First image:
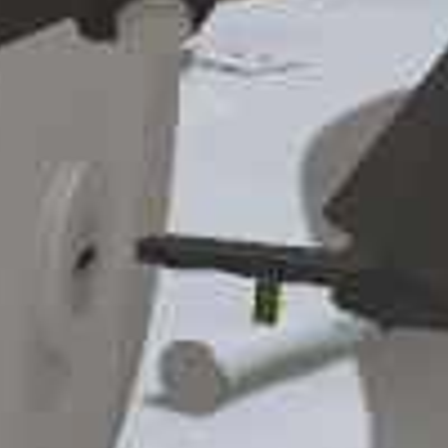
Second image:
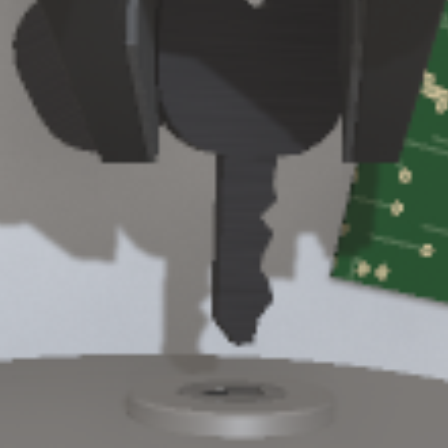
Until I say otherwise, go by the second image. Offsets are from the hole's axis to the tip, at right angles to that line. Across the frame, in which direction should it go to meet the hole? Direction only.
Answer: left
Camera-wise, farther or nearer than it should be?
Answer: Nearer
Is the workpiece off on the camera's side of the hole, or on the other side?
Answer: the camera's side
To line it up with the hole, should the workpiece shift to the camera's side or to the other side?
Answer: the other side
